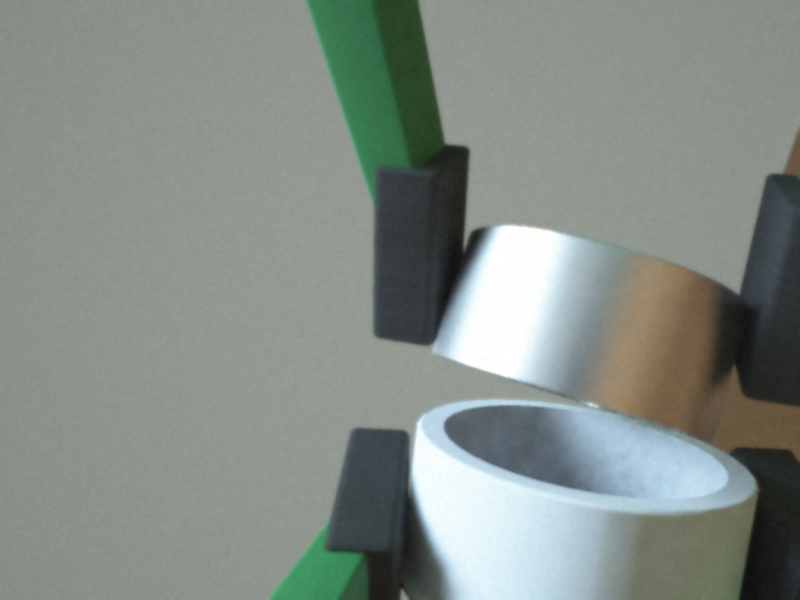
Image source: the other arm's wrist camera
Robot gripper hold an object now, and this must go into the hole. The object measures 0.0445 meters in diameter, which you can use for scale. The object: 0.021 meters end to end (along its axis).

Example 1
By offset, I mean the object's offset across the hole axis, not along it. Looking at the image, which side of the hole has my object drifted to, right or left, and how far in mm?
Left, 3 mm
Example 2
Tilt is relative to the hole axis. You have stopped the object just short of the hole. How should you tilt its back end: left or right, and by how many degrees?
Left, 8°
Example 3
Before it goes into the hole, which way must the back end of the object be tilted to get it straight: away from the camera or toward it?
The back end must be tilted 13° toward the camera.
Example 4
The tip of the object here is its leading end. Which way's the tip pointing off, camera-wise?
Toward the camera.
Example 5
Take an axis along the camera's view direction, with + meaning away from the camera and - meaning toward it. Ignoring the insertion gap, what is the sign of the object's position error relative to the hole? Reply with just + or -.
-
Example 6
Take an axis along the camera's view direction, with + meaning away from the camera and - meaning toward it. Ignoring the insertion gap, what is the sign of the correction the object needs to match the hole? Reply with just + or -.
+
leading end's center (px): (564, 396)
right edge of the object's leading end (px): (708, 442)
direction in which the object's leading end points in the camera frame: [-0.31, 0.95, -0.07]
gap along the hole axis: 0.008 m
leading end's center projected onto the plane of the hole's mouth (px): (557, 444)
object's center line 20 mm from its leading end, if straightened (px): (583, 271)
